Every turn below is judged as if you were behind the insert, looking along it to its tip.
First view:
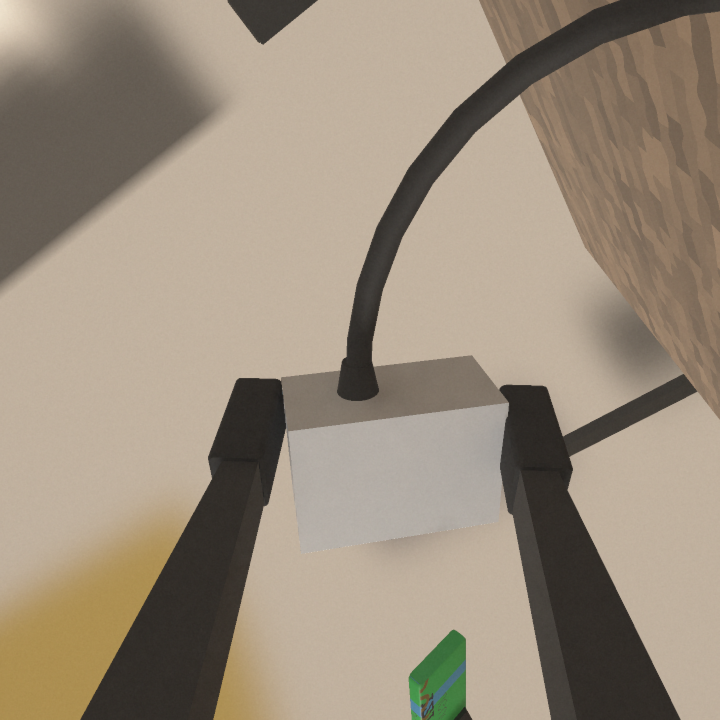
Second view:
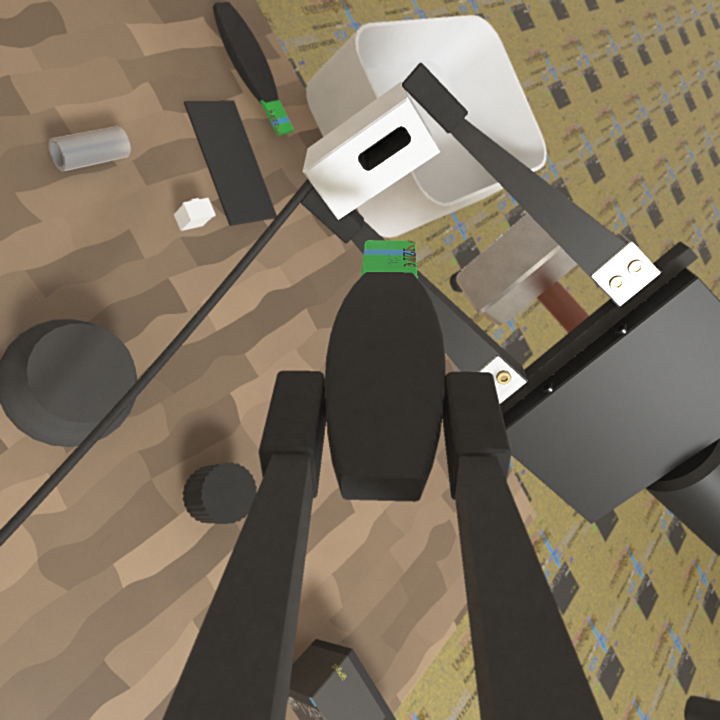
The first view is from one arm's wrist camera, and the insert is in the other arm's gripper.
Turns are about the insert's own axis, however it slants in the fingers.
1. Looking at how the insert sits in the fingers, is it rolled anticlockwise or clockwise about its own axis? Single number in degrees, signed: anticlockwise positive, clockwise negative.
0
